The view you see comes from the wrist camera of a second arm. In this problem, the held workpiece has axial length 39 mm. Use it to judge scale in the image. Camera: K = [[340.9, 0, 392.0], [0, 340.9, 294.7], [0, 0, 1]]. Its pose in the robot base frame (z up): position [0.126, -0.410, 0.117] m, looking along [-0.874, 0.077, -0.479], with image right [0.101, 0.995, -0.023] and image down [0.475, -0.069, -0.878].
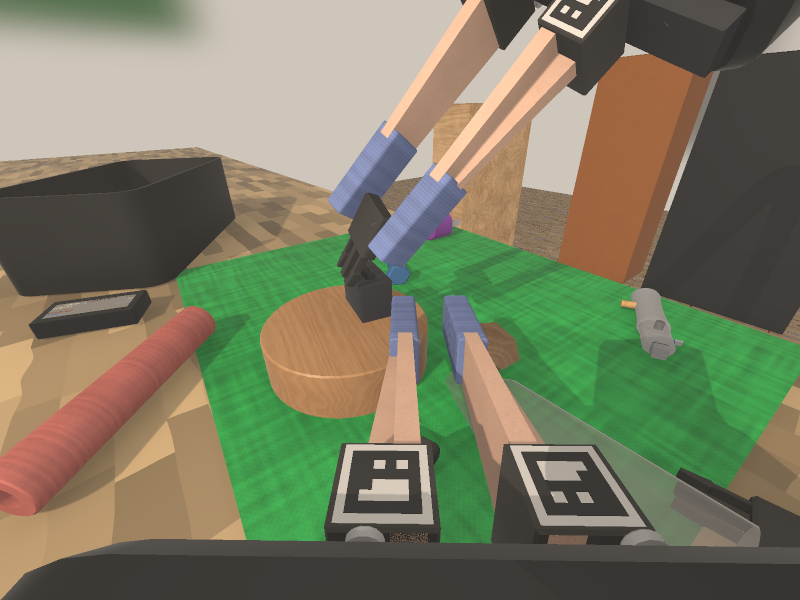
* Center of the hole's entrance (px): [366, 272]
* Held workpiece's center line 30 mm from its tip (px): [371, 223]
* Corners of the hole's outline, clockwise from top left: [354, 266], [365, 264], [378, 278], [366, 280]
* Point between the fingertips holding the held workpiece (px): [364, 233]
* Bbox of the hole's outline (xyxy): [354, 264, 378, 280]
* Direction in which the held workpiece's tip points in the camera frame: [-0.45, 0.70, 0.55]
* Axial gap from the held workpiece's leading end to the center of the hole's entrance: 5 mm
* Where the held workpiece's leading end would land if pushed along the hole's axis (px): [345, 284]
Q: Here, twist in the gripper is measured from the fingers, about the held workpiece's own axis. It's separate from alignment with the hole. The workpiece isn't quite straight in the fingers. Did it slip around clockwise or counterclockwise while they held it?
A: It slipped around clockwise, 17.2 degrees.
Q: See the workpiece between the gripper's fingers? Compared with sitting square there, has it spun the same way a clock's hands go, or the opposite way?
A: It has spun the same way as a clock's hands, by 17.2°.
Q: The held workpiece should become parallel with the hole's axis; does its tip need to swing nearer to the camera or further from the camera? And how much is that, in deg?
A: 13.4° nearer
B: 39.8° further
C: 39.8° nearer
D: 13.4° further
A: A
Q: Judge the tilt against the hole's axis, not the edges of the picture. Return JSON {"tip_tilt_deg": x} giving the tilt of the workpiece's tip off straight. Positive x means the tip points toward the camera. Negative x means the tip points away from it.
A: {"tip_tilt_deg": -13.4}
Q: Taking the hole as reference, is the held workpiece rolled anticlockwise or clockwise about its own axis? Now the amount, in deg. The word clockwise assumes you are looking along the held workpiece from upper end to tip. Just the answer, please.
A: Anticlockwise, 2.2°
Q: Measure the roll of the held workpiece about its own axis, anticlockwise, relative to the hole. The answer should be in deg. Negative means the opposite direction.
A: 2.2
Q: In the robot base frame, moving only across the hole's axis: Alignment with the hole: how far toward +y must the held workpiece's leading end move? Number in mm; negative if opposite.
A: 10
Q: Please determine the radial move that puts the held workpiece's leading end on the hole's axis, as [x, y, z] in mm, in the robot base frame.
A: [-12.4, 10.0, 0.0]
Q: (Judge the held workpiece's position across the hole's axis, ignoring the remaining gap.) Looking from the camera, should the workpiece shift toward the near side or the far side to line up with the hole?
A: Far side
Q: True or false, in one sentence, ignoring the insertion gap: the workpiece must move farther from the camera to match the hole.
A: True, it must move farther from the camera.
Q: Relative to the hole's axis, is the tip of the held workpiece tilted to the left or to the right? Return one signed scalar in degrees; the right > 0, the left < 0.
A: -26.6
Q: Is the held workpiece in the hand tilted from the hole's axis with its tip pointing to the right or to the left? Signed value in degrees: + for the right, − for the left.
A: -26.6
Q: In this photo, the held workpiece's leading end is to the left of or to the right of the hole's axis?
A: Left
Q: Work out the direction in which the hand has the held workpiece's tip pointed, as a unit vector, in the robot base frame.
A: [-0.20, -0.45, -0.87]
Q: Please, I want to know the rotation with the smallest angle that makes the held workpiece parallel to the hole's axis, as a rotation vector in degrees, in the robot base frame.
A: [27, -12, 0]
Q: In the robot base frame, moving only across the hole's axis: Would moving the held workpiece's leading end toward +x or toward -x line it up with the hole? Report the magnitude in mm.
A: -x, 12 mm
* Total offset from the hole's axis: 16 mm
